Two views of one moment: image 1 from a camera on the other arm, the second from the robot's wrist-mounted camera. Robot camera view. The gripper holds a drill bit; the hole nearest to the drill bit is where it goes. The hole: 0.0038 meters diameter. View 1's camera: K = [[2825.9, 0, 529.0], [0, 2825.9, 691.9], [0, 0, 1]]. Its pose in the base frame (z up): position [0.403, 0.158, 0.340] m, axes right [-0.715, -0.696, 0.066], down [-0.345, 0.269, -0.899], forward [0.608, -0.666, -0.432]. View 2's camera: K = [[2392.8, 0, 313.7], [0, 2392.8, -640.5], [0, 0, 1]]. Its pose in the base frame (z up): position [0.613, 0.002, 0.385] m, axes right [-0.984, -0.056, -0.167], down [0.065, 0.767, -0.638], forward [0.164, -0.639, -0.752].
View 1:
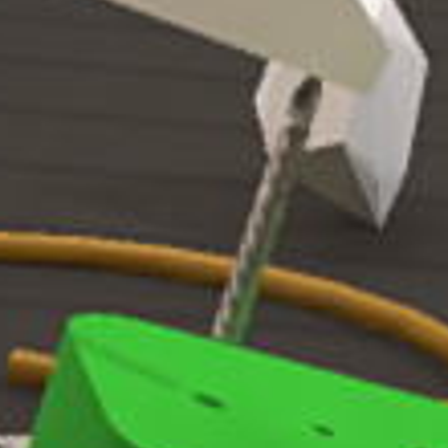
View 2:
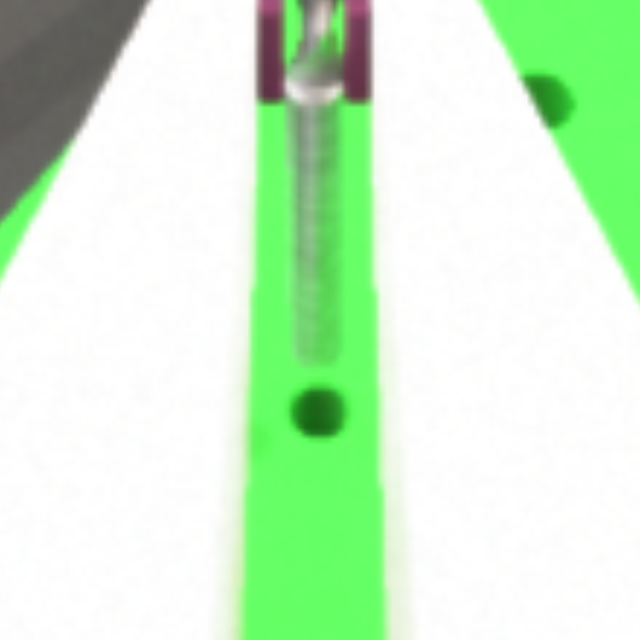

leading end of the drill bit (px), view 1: (225, 339)
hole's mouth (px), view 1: (208, 400)
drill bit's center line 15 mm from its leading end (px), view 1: (265, 218)
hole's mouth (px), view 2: (319, 409)
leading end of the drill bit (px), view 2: (317, 349)
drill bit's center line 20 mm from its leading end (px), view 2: (315, 149)
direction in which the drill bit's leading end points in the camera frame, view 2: [0.01, 0.82, 0.57]
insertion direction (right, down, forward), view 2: [0.00, 0.82, 0.57]
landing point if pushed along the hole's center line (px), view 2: (317, 418)
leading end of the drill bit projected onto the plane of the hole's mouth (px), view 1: (204, 400)

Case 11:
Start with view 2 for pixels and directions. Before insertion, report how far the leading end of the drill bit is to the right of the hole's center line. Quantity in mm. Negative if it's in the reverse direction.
-0.2

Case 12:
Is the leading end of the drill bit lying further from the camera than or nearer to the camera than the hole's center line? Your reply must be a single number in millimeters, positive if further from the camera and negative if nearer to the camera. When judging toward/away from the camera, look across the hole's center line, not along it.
-0.6
